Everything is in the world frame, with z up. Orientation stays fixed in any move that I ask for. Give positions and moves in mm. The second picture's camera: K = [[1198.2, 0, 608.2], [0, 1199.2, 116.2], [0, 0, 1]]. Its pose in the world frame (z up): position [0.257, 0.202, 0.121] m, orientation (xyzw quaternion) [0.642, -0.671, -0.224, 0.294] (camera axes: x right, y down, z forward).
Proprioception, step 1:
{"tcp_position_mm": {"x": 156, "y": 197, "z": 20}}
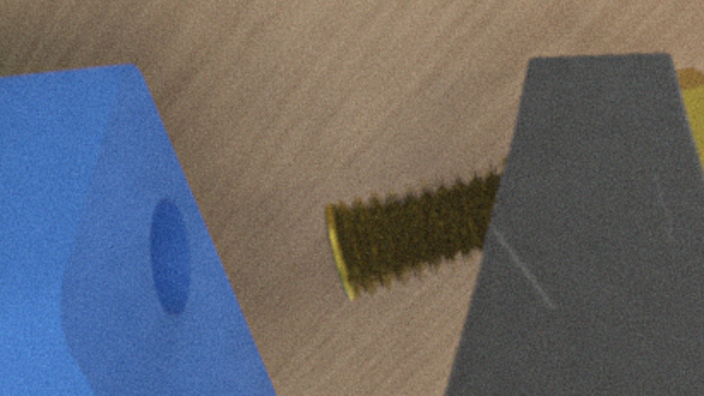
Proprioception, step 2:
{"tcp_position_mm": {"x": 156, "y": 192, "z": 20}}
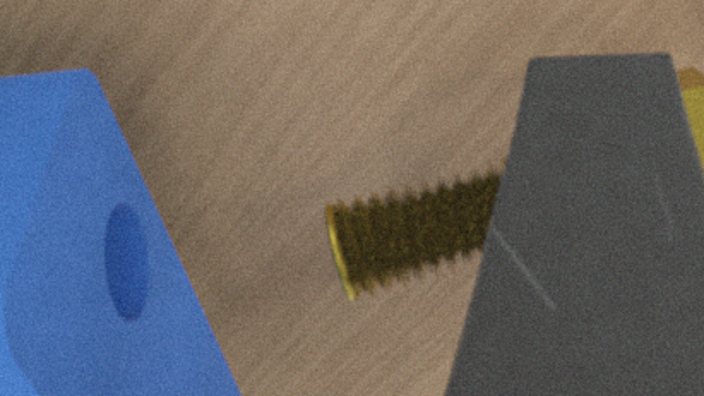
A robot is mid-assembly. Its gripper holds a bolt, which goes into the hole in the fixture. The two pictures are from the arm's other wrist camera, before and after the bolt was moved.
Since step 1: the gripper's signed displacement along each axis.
{"x": 0, "y": -5, "z": 0}
